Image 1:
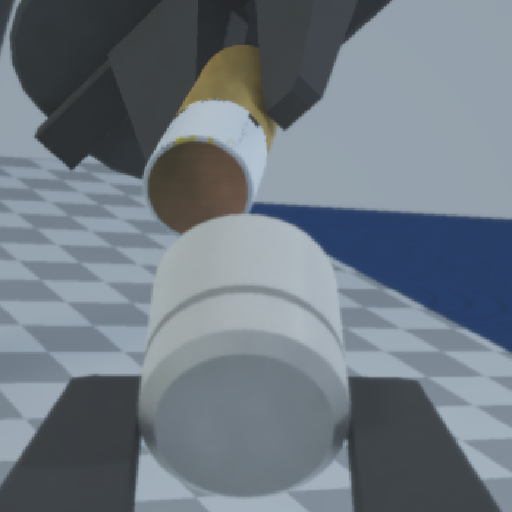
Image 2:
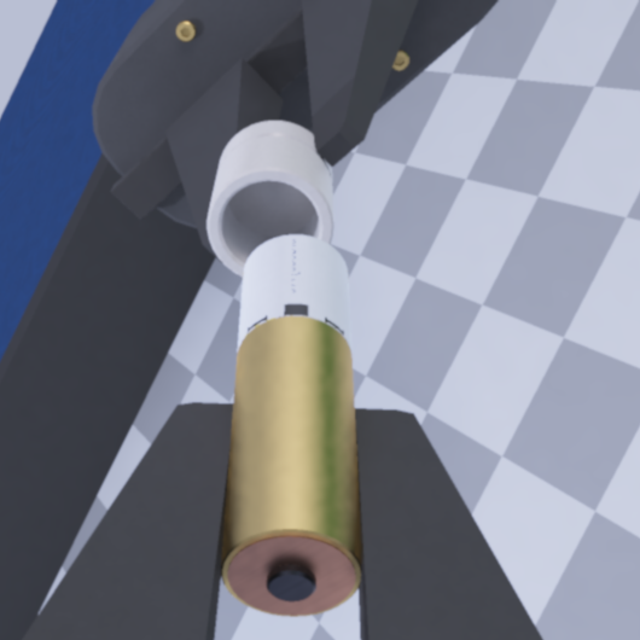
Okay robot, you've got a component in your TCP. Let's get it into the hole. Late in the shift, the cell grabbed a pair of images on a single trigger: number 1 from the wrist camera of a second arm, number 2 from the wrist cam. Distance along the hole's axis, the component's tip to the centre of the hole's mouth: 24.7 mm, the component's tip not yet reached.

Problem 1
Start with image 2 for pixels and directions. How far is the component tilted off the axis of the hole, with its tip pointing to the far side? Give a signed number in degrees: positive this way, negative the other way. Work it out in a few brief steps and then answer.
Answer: Tip at (295, 275)
50 mm back along its center line: (291, 577)
If it were straight, that would be at (285, 513)
The difference has a component of 68.9 px to the far side
At about 7.8 px/mm, that's 68.9 / 7.8 = 8.8 mm
Its back end leans asin(8.8 / 50) = 10° that way, so its tip points to the near side
So: -10
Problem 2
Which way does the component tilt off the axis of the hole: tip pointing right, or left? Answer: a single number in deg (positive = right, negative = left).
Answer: -1
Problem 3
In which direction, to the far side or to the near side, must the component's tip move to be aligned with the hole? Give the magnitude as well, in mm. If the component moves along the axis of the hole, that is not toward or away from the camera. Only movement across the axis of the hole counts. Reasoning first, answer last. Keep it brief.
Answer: Image 2: tip at (295, 275), hole at (270, 228)
Image 1: tip at (197, 190), hole at (245, 293)
Let g be the gap along the axis, d the offset away from image 2's camera, and s the offset to the right in image 2
s ≈ 4.2 mm
In image 2 it looks 6.2 mm out along the axis: 0.42 g + 0.91 d - 0.03 s = 6.2
In image 1 it looks 13.0 mm out along the axis: 0.53 g - 0.58 d - 0.62 s = 13.0
Solving: g = 24.6 mm, d = -4.4 mm
So: 4.4 mm to the far side
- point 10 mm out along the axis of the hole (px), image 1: (245, 248)
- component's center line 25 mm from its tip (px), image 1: (223, 133)
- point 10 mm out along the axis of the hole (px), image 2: (267, 255)
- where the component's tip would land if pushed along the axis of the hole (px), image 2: (298, 204)
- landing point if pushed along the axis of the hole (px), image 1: (189, 293)
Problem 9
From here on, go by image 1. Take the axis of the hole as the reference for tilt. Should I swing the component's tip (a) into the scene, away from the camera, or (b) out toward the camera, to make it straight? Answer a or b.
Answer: a
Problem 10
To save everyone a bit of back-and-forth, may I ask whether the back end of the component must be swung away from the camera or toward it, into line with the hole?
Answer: Toward
